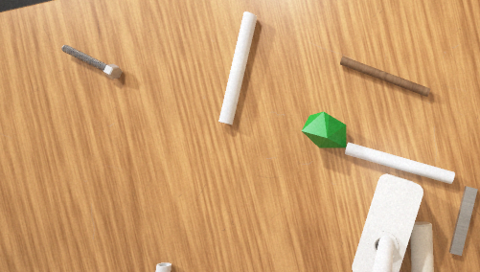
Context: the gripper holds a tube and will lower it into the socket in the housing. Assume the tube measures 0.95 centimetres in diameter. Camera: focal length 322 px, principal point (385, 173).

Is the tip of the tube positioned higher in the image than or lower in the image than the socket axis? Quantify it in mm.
2.8 mm higher
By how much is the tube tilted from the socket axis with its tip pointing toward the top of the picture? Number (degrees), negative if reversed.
+1
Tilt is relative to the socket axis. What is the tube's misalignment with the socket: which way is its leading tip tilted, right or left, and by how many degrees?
Right, 2 degrees
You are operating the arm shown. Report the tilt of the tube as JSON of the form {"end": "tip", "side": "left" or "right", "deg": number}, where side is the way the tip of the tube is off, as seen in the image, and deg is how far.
{"end": "tip", "side": "right", "deg": 2}
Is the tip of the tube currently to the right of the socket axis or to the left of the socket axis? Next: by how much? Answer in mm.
2.0 mm right
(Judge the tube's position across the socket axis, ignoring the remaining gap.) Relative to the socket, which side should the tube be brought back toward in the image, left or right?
Left
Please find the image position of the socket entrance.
(383, 246)
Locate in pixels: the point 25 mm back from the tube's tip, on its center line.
(384, 253)
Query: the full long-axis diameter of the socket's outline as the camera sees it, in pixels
15
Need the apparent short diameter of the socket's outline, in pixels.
15
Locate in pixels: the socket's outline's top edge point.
(383, 238)
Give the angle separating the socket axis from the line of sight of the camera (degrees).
14
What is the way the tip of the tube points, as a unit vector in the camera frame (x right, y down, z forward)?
[0.04, -0.03, 1.00]
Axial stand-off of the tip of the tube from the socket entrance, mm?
Hard to tell from nearly end-on: roughly 0 to 11 mm. A look from the side would settle it.
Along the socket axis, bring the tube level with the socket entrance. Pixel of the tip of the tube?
(386, 242)
